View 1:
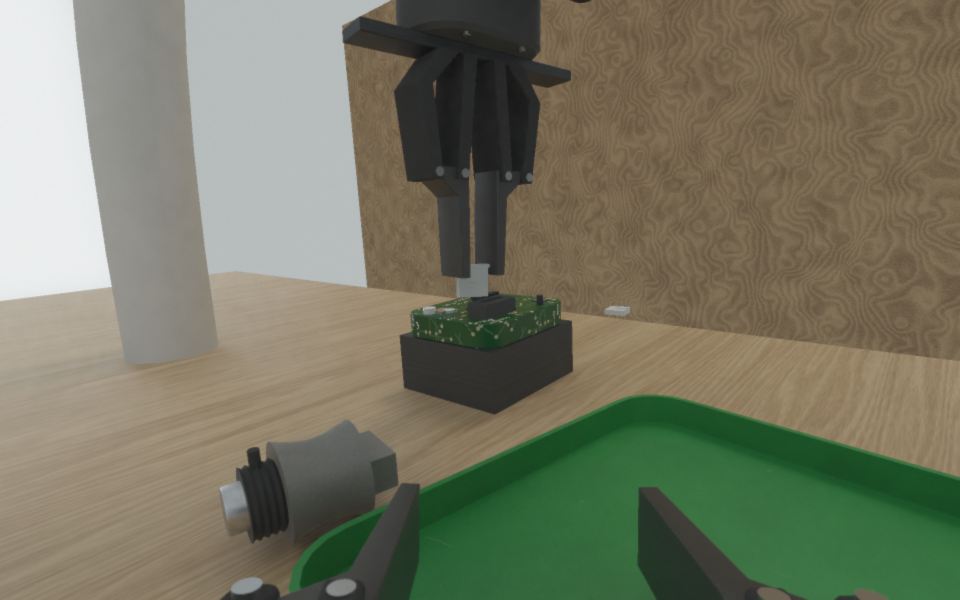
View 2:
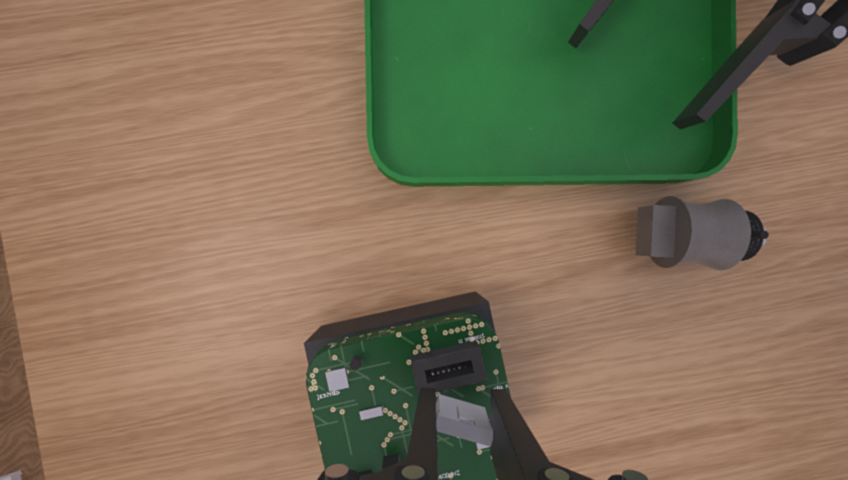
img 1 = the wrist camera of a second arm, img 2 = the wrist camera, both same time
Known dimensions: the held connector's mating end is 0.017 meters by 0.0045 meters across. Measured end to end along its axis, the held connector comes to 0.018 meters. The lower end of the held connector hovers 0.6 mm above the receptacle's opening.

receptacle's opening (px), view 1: (491, 299)
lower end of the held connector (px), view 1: (472, 296)
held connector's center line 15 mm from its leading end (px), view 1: (472, 269)
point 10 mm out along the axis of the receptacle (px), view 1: (490, 281)
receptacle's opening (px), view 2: (449, 371)
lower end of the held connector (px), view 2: (460, 406)
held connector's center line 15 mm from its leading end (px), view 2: (463, 426)
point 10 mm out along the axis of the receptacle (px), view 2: (452, 381)
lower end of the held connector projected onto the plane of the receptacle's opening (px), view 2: (459, 405)
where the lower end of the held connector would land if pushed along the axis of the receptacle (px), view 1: (472, 297)
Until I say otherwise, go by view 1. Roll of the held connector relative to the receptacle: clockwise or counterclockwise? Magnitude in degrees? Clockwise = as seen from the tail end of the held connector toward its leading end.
clockwise, 27.8°
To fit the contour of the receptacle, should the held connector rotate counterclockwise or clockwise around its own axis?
counterclockwise
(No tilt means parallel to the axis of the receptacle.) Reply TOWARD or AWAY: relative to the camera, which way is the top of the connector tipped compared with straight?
AWAY
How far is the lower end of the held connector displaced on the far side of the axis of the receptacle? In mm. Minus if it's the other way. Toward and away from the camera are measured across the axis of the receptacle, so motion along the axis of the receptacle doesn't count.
7.5
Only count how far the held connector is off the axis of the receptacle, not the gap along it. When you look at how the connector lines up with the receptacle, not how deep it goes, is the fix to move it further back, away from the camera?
No
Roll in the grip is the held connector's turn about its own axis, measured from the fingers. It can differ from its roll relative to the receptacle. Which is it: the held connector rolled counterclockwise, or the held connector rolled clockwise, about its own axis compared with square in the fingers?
clockwise
